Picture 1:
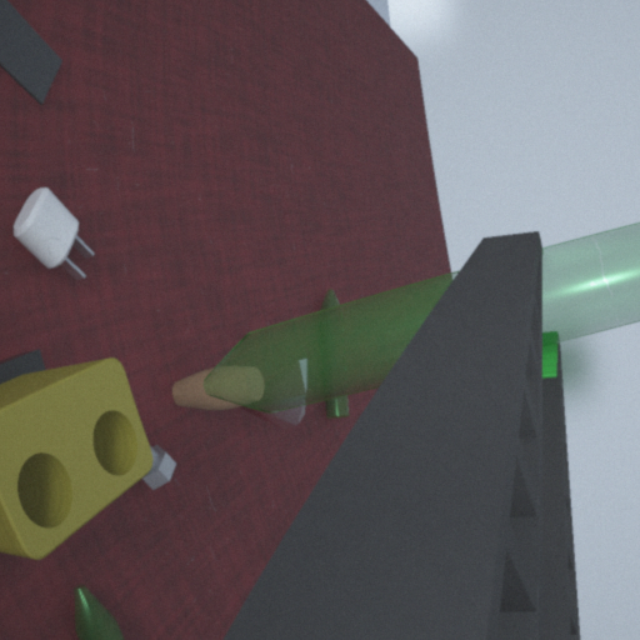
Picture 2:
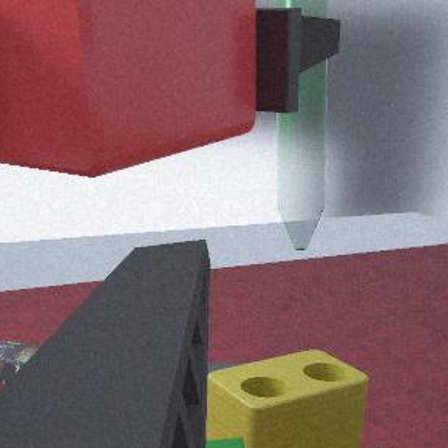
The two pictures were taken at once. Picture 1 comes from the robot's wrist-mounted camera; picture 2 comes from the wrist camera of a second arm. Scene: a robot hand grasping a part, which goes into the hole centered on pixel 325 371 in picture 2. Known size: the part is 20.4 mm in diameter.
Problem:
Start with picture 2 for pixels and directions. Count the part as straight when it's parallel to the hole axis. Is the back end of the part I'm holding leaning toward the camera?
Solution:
No.
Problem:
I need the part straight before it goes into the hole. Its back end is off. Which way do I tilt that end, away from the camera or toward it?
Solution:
Toward the camera.
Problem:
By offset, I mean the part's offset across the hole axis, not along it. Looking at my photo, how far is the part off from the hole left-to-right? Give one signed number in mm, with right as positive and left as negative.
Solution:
-16.4 mm
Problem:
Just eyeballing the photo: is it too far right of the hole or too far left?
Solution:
It's too far left.
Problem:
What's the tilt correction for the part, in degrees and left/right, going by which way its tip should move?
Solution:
4° left
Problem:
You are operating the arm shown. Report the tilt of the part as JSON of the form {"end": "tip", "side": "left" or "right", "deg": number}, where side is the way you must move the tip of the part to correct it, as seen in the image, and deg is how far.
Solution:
{"end": "tip", "side": "left", "deg": 4}
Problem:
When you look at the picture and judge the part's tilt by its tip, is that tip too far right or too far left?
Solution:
The tip is too far right.
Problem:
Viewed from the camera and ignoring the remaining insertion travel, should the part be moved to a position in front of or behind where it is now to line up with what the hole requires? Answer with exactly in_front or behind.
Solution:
in_front
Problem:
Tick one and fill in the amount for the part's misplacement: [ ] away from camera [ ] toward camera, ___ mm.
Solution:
Away from camera, 7.5 mm
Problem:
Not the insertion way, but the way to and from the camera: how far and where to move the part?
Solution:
7.5 mm closer to the camera
